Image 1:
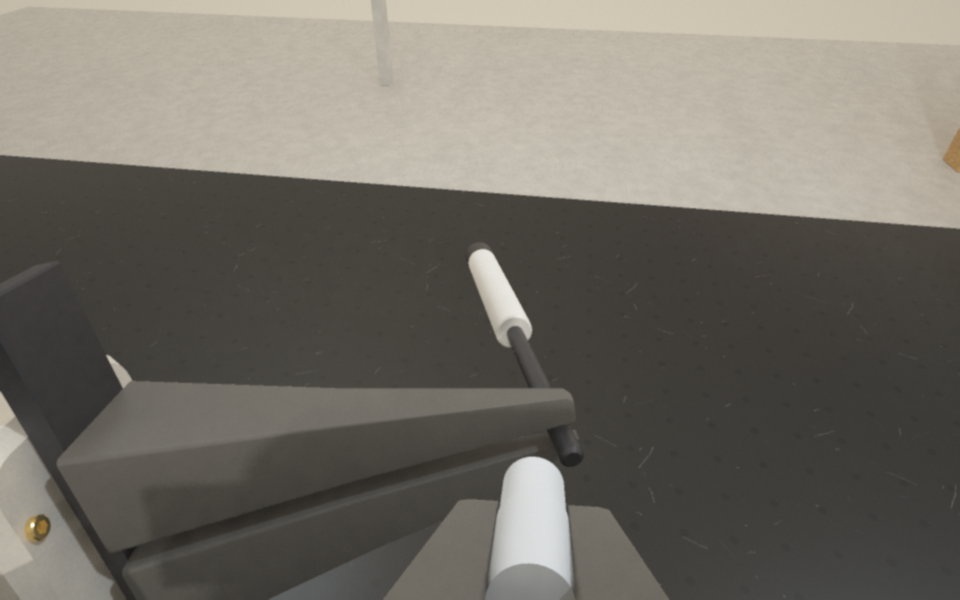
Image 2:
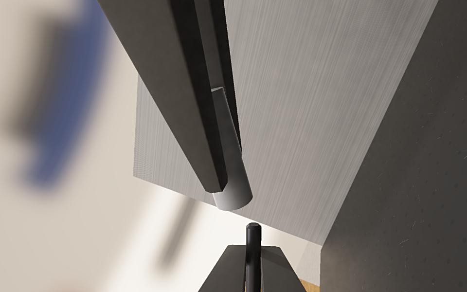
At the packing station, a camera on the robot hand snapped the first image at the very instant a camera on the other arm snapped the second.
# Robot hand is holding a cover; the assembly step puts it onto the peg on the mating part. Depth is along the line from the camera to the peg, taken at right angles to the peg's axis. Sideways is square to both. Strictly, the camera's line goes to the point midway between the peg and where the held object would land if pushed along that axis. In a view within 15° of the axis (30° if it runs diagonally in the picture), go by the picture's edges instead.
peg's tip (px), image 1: x=572, y=459
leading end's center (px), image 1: x=533, y=484
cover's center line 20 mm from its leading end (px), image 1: x=531, y=543
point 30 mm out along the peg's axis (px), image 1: x=623, y=568
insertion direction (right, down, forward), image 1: [-0.14, -0.37, 0.92]
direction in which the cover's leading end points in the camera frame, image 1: [0.10, -0.16, 0.98]
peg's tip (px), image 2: x=253, y=224
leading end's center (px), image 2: x=234, y=201
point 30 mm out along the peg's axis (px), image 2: x=254, y=139
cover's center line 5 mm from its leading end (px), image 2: x=230, y=187
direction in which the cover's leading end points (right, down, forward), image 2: [0.27, 0.92, 0.27]
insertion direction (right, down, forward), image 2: [0.00, 0.99, 0.10]
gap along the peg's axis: 11.5 mm
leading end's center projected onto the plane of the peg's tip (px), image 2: x=234, y=236
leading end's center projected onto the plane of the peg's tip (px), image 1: x=521, y=449

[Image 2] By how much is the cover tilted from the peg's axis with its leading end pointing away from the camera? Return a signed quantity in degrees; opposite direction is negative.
11

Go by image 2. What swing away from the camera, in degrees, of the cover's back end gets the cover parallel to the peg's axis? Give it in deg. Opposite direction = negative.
11

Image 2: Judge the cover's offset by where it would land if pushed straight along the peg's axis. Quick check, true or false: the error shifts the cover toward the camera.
True

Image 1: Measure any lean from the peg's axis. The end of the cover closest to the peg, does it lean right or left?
It leans right.

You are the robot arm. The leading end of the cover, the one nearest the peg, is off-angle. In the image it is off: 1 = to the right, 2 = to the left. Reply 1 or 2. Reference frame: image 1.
1
